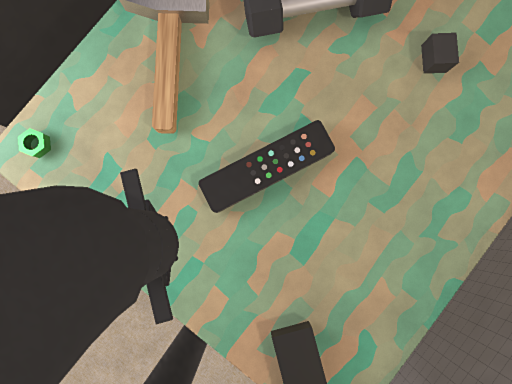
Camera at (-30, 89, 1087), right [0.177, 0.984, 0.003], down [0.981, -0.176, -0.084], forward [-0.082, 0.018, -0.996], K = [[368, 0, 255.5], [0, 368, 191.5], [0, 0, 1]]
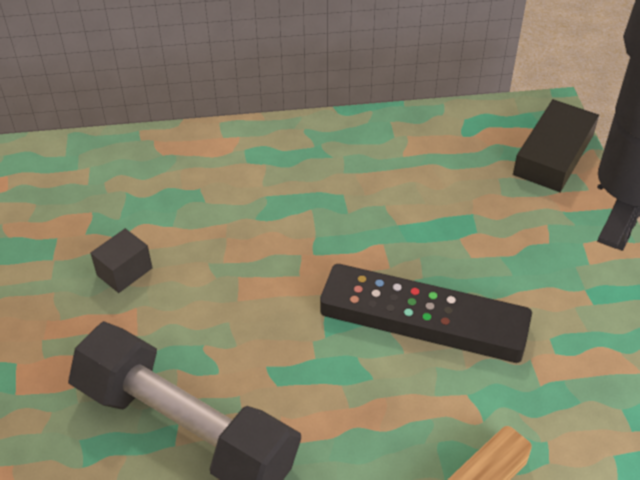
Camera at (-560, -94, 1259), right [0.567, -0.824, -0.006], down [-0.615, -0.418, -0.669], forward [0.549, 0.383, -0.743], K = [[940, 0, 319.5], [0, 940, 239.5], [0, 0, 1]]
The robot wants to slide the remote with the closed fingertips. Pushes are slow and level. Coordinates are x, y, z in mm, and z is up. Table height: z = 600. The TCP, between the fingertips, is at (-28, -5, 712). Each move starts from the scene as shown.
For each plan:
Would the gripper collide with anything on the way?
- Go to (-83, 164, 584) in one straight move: Yes.
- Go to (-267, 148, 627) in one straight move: Yes.
